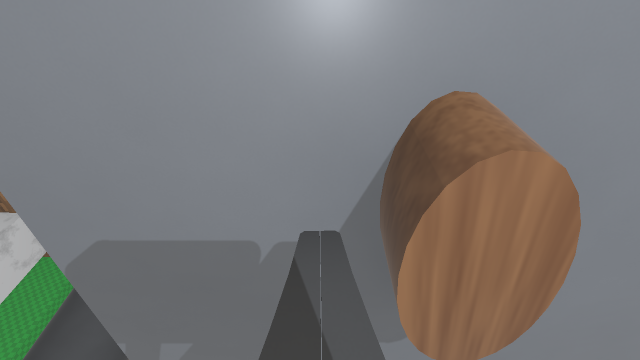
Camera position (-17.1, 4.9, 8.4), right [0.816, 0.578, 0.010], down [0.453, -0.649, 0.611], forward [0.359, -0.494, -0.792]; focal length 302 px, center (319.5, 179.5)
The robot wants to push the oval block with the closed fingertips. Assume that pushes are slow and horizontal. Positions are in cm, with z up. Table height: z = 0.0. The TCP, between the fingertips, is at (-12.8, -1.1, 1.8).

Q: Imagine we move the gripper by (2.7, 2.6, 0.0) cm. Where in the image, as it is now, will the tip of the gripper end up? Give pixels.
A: (439, 223)

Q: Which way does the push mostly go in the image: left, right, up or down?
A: right

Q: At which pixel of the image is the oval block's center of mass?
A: (458, 251)

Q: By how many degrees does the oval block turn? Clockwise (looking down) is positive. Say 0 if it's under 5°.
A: 19
